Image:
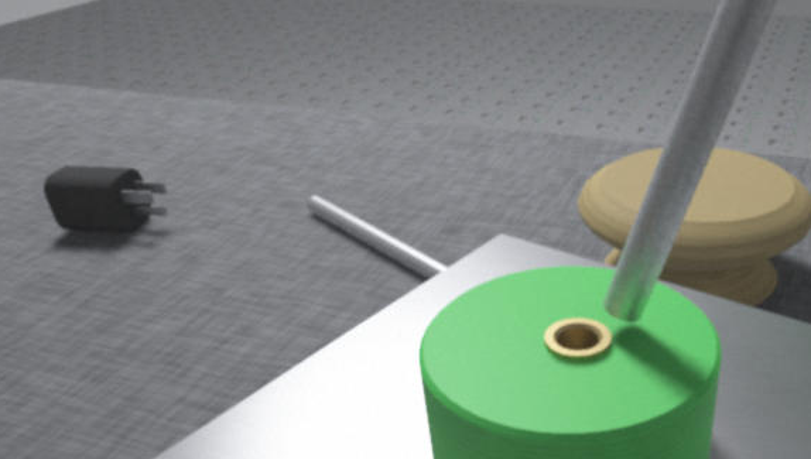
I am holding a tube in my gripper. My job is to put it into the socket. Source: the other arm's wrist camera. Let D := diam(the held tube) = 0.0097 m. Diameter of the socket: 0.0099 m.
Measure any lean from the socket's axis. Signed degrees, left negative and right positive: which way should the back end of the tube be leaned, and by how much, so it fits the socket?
-18°
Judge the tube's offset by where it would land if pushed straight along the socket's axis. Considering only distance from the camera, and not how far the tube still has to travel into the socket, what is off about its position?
It is too far from the camera
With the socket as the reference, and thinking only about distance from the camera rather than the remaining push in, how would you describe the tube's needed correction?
Closer to the camera
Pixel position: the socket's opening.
(577, 336)
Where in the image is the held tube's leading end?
(622, 309)
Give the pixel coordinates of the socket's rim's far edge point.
(578, 324)
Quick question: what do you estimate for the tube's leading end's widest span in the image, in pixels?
41
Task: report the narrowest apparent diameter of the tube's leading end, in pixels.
20
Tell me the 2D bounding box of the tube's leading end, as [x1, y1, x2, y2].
[602, 297, 641, 321]
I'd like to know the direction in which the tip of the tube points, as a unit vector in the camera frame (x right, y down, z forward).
[-0.28, 0.79, 0.54]
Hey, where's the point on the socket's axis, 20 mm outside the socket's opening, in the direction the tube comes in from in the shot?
(577, 259)
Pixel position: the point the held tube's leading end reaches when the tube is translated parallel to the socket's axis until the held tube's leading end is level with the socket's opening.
(621, 320)
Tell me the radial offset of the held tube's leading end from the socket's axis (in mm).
12.3
